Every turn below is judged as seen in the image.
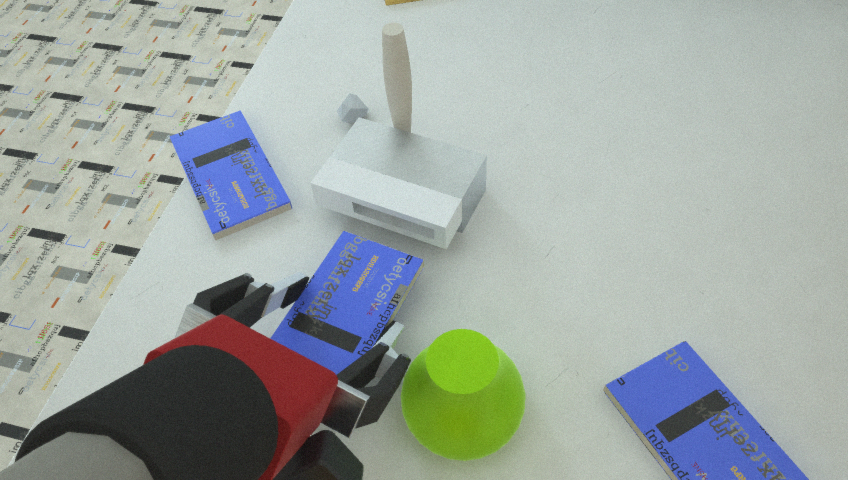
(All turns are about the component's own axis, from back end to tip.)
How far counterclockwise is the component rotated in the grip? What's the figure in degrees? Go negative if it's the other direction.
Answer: +12
